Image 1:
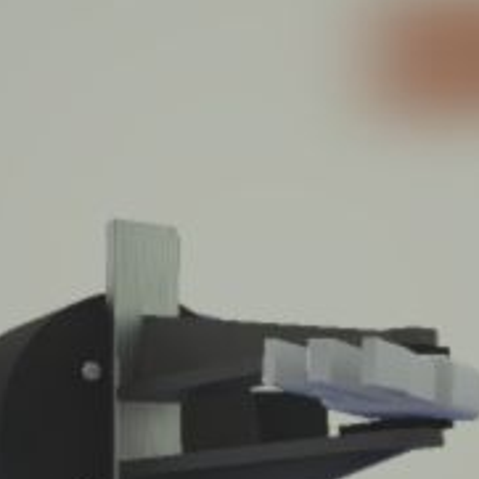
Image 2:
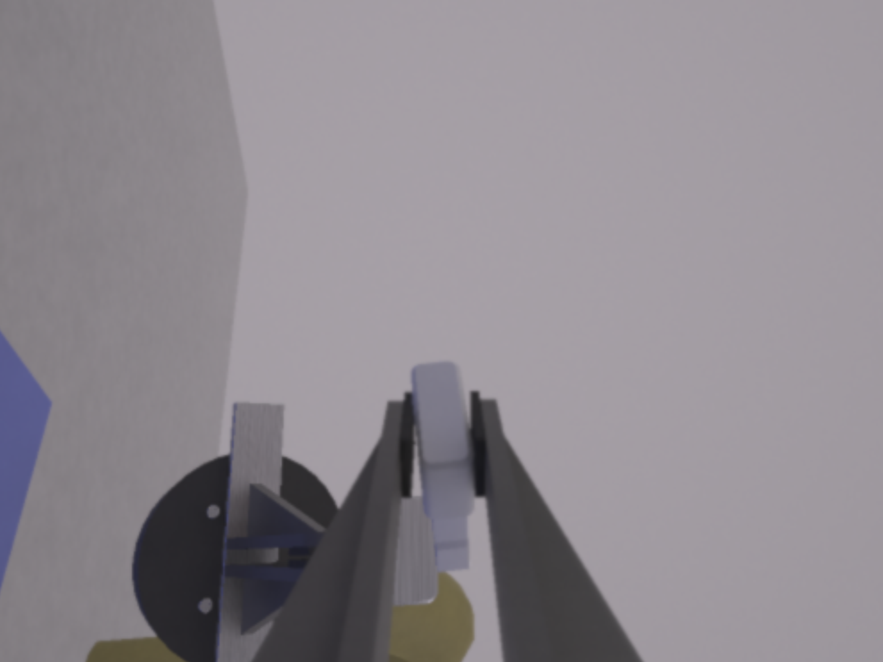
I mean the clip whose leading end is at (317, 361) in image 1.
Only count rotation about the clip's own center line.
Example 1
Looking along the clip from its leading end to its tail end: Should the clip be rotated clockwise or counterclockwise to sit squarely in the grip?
Counterclockwise

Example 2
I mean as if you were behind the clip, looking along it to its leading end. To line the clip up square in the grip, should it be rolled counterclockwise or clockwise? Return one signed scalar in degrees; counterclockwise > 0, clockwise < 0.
-5

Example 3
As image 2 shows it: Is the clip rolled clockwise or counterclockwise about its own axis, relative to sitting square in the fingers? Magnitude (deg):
5 degrees counterclockwise

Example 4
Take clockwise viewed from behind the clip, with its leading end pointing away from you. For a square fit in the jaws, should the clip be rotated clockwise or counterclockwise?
Clockwise
